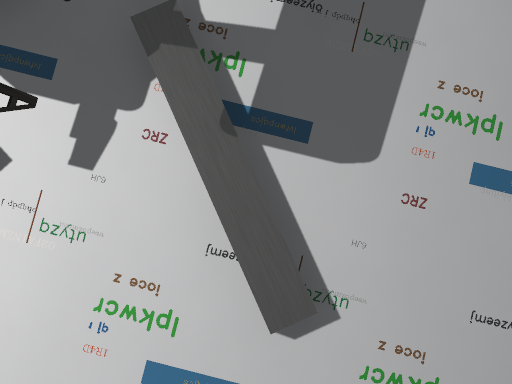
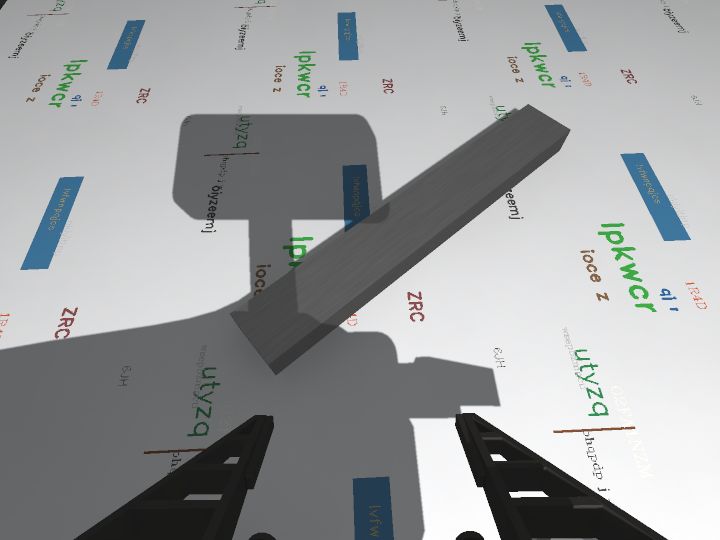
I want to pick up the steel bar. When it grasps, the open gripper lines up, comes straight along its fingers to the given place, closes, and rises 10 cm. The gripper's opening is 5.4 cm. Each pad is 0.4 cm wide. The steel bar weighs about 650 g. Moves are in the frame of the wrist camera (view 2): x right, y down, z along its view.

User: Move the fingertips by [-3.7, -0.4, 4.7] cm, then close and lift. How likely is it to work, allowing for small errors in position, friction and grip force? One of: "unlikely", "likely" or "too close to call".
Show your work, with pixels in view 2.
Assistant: Open fingertips: [208, 370] and [338, 369]
Their height above the table: 0.2 cm
Way in: clear.
The fingers overlap it by 0.3 cm from their tips.
They meet a corner or a slope.
That's too steep for friction to hold.
Answer: unlikely
